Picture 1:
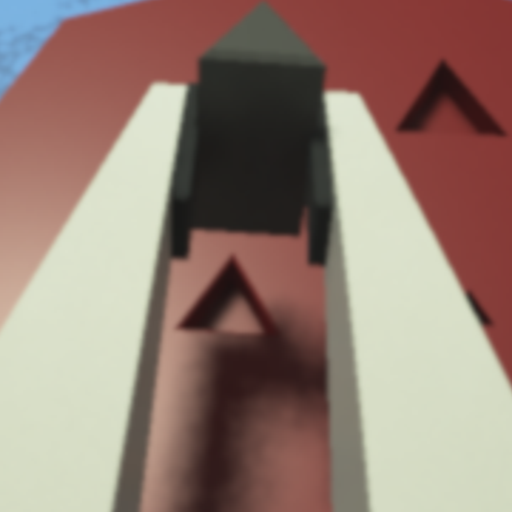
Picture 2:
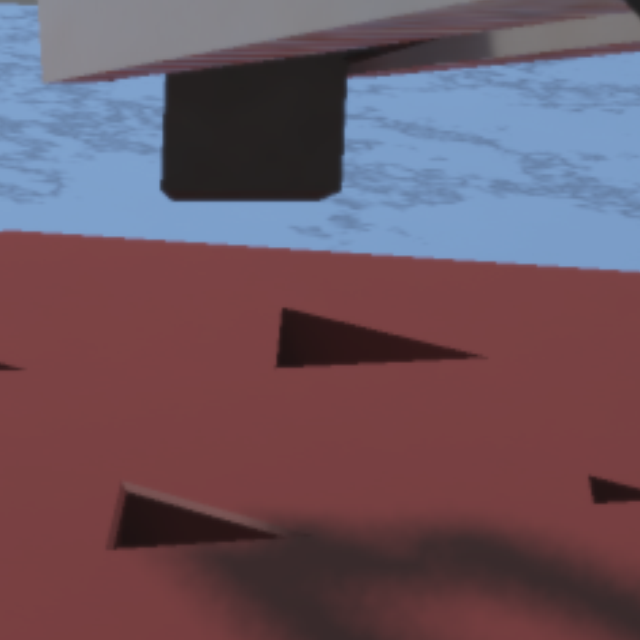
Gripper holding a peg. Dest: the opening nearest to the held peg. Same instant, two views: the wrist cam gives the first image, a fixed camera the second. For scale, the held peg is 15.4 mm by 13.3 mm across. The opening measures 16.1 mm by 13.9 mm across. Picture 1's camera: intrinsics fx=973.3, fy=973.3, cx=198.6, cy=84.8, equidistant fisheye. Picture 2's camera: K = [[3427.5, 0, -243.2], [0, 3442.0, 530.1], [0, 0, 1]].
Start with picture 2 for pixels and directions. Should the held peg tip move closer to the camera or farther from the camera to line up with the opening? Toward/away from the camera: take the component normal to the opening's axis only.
Closer
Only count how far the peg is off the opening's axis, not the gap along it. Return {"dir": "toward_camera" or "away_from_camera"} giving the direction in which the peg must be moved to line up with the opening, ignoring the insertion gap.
{"dir": "toward_camera"}
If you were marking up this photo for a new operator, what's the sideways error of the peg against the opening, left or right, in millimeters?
Right, 0.8 mm
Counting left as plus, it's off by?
-0.8 mm
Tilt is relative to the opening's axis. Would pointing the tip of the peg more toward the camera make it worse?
Yes
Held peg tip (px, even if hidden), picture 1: [246, 214]
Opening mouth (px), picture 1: [230, 305]
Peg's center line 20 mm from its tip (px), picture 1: [256, 109]
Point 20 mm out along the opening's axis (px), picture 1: [232, 242]
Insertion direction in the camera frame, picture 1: [0.00, 0.65, 0.76]
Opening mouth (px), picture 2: [179, 521]
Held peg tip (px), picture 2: [223, 198]
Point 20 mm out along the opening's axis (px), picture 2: [205, 271]
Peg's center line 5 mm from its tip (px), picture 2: [226, 132]
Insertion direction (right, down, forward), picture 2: [-0.06, 0.95, 0.32]
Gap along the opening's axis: 25.3 mm
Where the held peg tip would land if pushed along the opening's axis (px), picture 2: [190, 514]
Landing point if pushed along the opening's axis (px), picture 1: [240, 298]
